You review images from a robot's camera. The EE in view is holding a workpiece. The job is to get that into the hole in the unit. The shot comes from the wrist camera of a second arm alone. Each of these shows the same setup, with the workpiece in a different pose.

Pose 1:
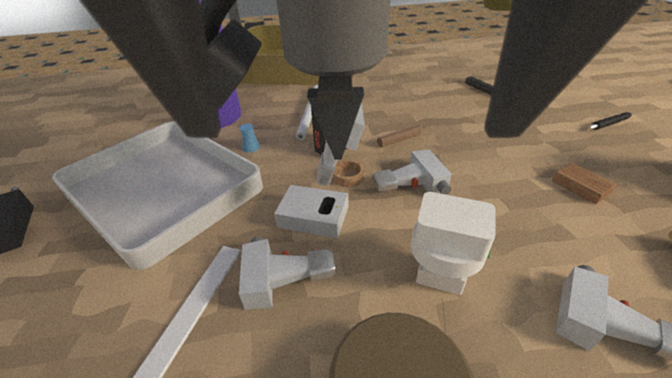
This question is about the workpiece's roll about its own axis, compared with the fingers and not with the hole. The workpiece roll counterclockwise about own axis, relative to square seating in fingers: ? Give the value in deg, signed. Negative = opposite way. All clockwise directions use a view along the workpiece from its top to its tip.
1

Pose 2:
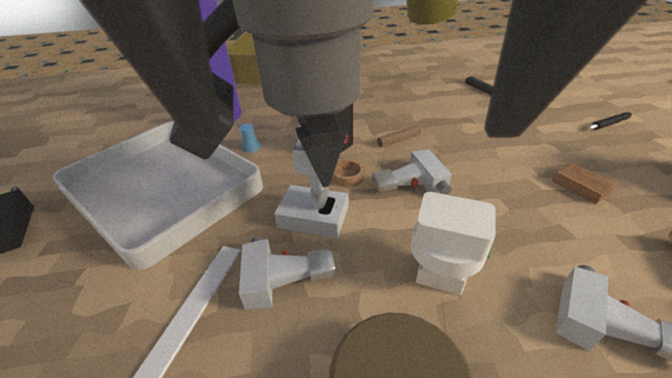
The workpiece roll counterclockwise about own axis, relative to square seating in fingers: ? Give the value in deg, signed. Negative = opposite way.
-27

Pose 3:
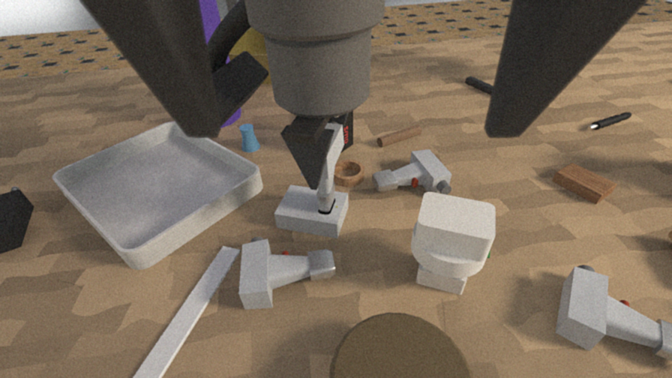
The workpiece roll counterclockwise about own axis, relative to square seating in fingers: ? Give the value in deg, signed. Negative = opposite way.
0

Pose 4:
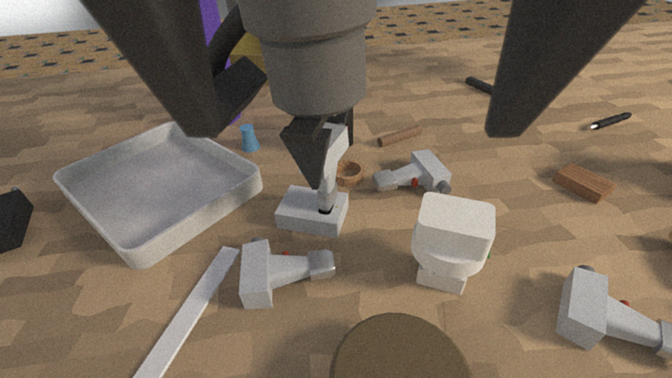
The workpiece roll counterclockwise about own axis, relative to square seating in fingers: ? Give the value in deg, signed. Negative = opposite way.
-9

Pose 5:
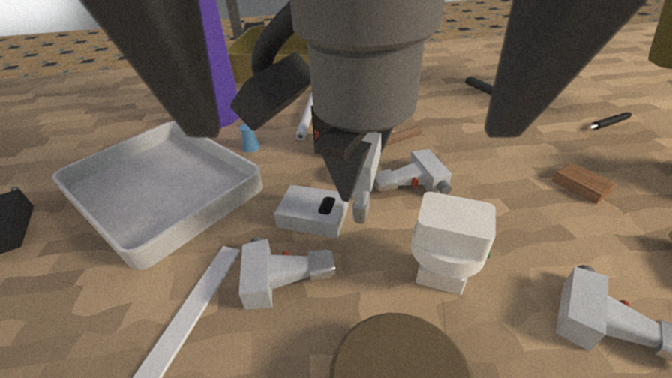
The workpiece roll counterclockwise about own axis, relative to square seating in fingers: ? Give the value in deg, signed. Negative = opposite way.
14

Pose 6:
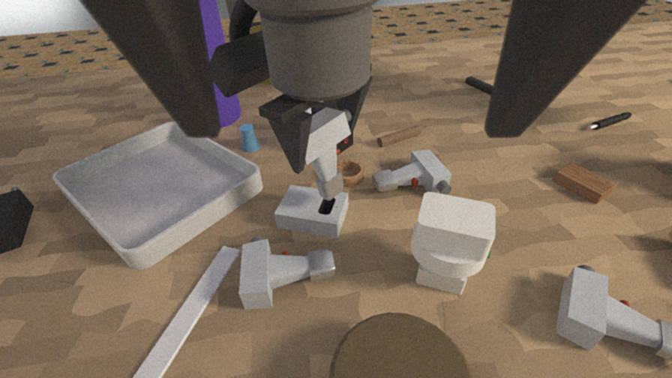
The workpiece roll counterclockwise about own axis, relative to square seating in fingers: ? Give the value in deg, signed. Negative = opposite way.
-7

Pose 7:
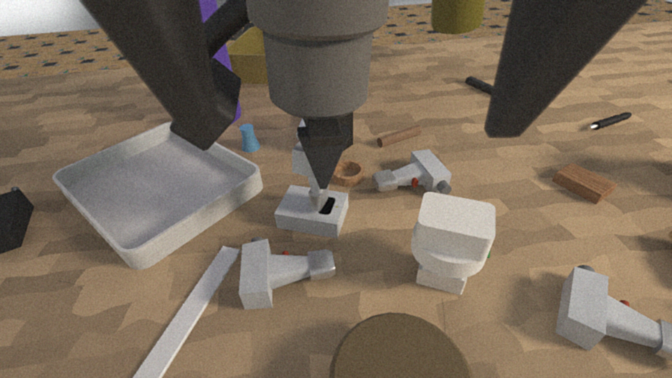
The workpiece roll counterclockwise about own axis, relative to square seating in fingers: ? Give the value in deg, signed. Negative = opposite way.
-30

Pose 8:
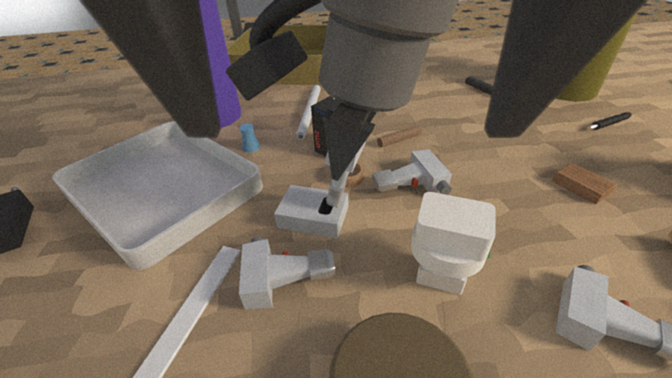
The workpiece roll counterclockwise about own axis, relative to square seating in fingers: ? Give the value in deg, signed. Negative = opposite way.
0
